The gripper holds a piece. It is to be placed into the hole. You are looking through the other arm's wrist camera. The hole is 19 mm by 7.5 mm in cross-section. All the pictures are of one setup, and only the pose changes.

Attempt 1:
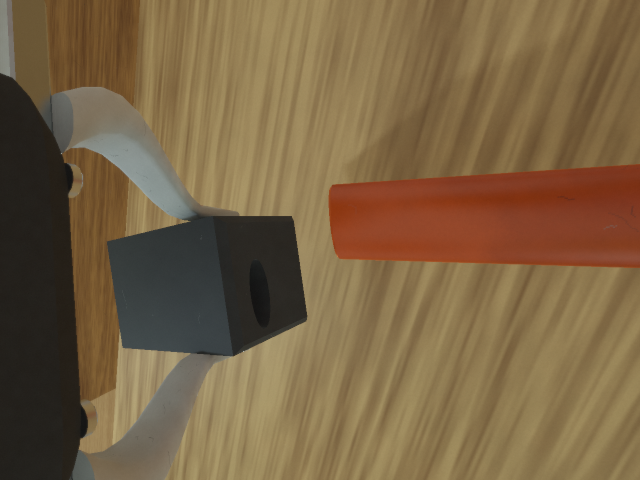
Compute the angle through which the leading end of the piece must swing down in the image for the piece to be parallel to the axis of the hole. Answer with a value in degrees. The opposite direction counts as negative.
7.6
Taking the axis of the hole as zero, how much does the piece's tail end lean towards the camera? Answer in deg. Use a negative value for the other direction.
-7.7
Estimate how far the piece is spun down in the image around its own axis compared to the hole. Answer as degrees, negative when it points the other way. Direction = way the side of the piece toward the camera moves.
15.5
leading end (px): (333, 223)
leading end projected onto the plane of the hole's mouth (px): (253, 237)

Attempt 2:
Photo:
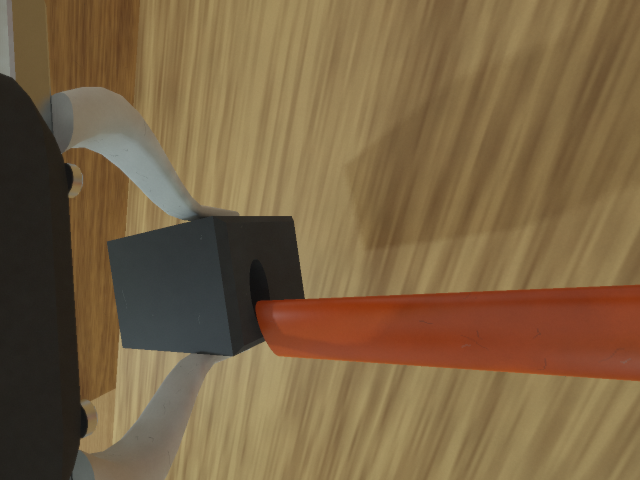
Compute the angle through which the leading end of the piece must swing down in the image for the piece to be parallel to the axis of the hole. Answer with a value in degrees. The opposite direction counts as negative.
0.0
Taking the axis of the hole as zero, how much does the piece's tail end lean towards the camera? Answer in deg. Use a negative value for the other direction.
0.0
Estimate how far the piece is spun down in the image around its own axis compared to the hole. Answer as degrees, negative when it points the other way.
22.3
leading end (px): (267, 329)
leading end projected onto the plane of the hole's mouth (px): (265, 329)

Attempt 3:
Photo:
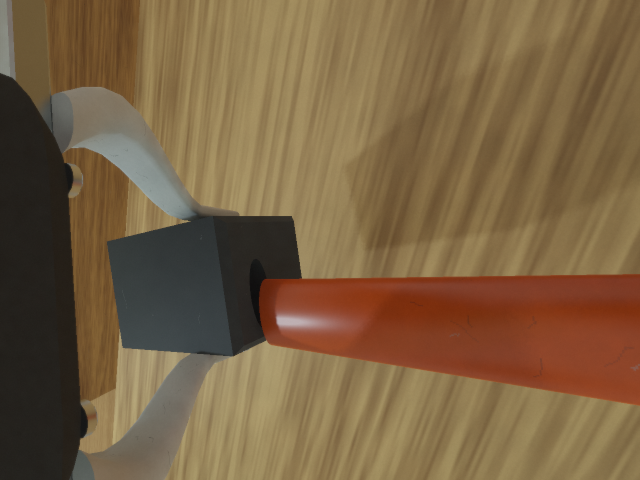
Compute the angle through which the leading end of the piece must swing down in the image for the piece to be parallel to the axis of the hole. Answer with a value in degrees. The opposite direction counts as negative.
3.4
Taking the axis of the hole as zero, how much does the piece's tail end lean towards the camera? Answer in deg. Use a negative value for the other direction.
7.0
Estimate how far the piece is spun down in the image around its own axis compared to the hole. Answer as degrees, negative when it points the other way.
0.0
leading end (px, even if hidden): (267, 312)
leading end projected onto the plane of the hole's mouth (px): (263, 312)

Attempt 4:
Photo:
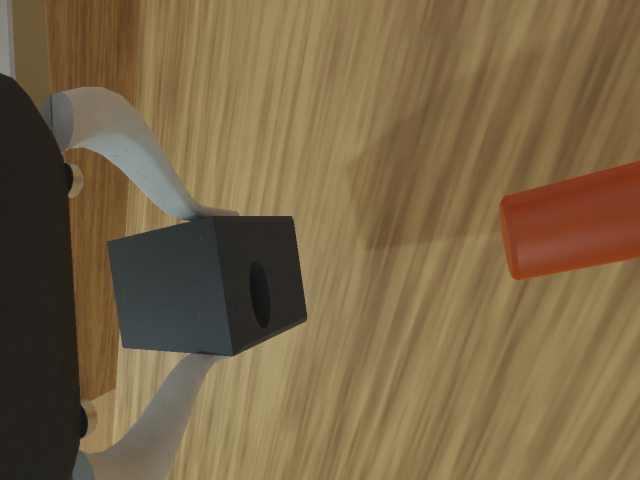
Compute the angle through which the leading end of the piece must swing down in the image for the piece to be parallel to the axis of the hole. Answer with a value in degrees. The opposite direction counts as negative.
-7.7
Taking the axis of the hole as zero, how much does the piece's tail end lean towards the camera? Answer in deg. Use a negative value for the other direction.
-12.3
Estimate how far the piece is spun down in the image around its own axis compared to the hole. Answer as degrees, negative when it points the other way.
31.7
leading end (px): (506, 241)
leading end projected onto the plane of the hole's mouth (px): (256, 269)

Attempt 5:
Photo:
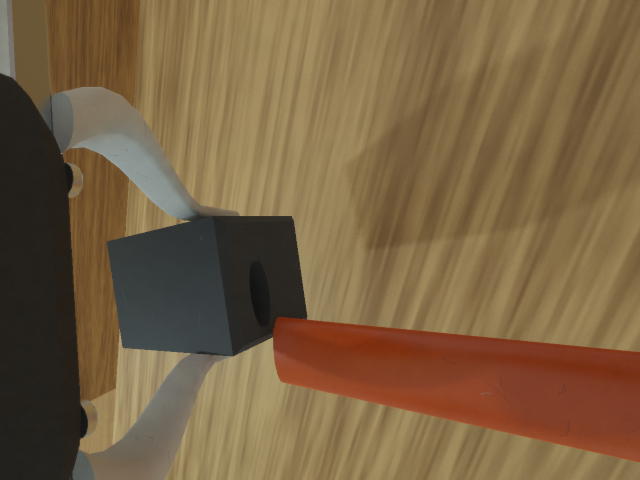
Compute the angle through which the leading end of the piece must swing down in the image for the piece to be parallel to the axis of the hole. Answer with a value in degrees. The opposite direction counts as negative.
4.8
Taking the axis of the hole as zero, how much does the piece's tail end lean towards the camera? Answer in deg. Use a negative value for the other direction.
-1.2
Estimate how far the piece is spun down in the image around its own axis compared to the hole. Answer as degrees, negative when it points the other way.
0.9
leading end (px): (279, 349)
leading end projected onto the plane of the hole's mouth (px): (269, 348)

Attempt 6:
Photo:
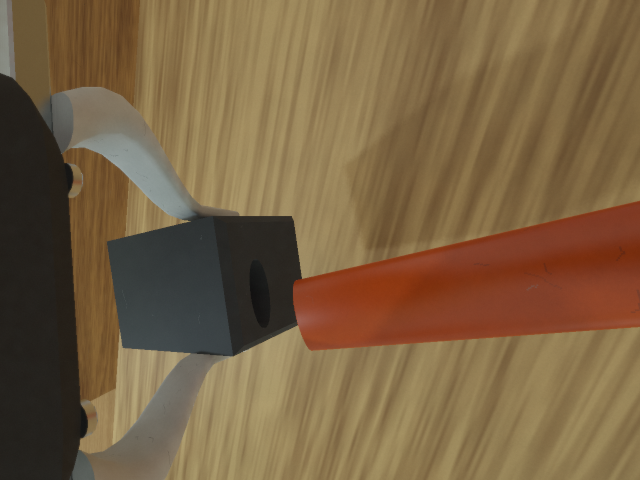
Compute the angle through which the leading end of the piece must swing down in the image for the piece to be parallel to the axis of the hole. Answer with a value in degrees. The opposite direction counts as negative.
-6.2
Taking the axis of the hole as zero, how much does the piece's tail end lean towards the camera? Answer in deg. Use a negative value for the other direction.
4.5
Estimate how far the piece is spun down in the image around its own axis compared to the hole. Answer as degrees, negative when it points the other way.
-0.6
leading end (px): (302, 315)
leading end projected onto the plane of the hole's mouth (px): (262, 315)

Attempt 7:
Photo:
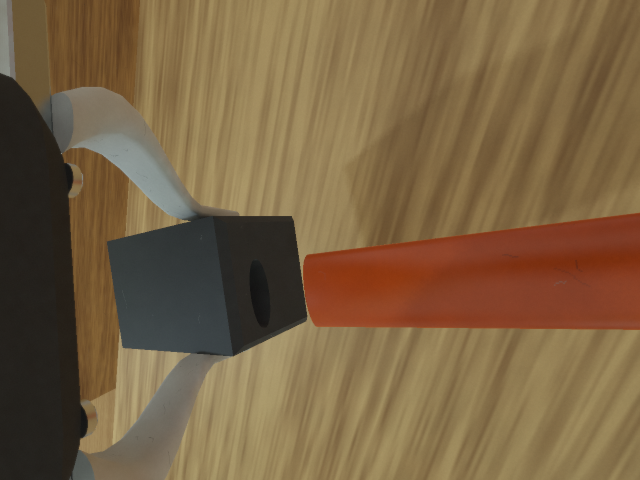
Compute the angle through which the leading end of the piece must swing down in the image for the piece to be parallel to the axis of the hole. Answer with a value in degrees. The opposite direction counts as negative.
0.0
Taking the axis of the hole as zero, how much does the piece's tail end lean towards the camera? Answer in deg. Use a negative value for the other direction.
0.0
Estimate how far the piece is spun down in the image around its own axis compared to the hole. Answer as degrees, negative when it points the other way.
0.0
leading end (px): (310, 290)
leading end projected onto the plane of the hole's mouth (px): (260, 293)
